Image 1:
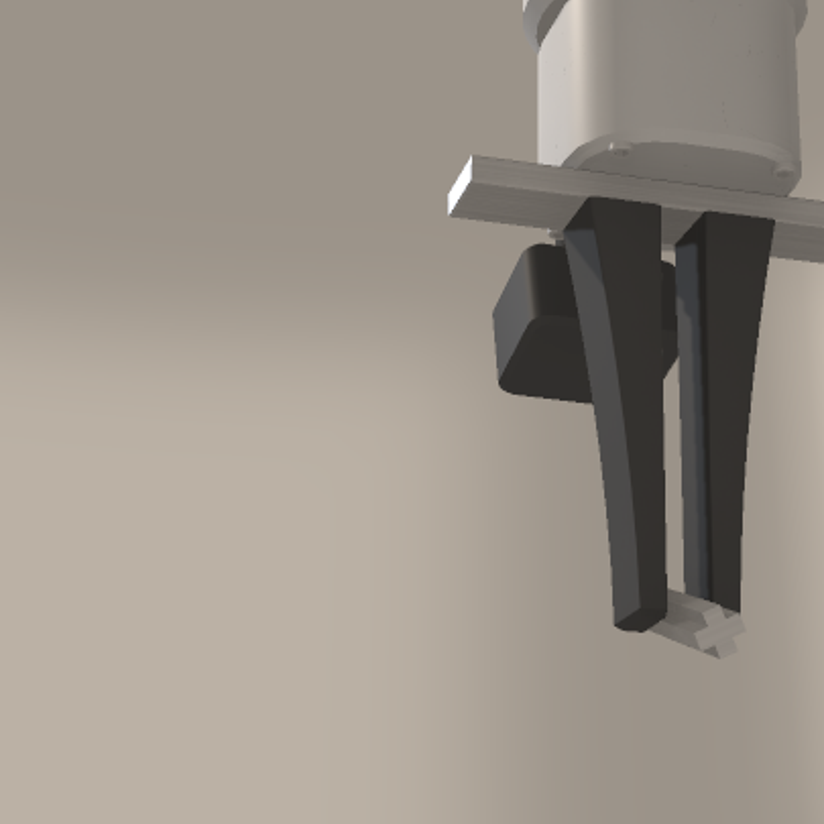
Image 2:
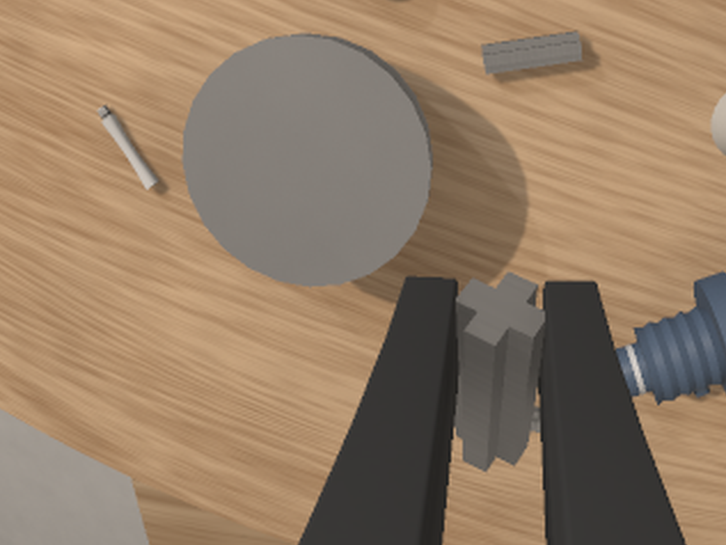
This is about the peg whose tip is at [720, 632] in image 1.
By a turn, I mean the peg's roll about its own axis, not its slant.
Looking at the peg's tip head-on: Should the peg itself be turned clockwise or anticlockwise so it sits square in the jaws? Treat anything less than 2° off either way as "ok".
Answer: Clockwise
